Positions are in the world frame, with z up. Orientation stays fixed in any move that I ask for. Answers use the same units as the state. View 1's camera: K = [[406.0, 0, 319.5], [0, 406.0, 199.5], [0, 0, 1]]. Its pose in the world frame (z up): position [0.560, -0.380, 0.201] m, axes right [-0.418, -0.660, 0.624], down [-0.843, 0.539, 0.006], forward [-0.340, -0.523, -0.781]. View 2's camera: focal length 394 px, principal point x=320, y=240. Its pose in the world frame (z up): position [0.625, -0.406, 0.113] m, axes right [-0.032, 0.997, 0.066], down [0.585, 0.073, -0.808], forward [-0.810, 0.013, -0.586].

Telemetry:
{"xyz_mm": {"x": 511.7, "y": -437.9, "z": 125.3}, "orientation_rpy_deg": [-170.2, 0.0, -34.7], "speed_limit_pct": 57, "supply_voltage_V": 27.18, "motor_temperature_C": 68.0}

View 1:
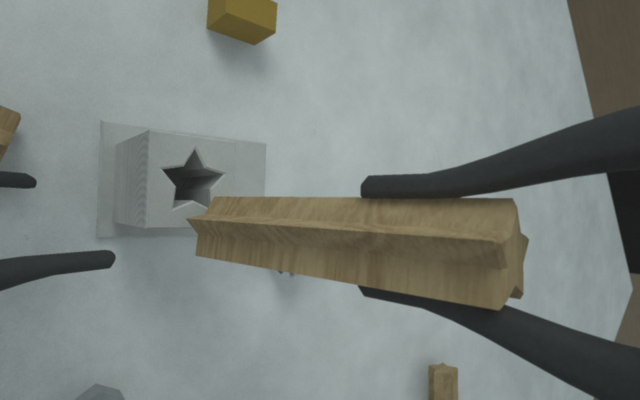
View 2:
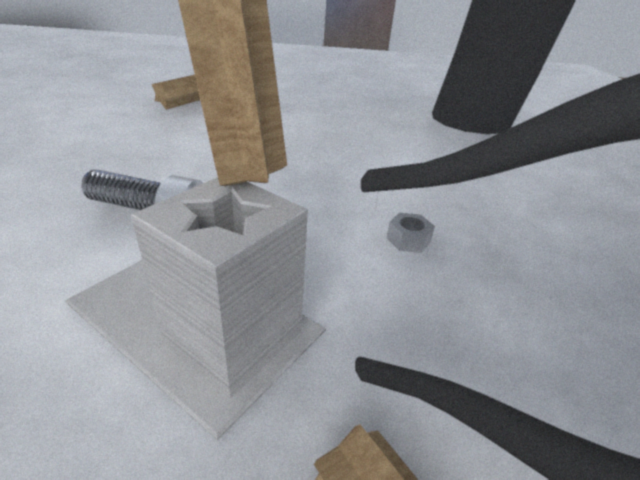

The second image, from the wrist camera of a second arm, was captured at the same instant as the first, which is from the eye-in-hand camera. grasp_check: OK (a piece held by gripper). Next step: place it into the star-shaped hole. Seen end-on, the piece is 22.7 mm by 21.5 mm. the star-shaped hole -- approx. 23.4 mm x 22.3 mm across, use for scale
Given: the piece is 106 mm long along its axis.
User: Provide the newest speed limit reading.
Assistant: 57%
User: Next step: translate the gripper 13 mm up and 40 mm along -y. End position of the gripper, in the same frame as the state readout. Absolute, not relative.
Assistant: {"x": 511.7, "y": -477.9, "z": 138.3}
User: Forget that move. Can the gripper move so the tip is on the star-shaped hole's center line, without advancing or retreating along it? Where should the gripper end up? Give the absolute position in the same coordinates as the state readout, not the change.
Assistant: {"x": 529.2, "y": -442.4, "z": 125.3}
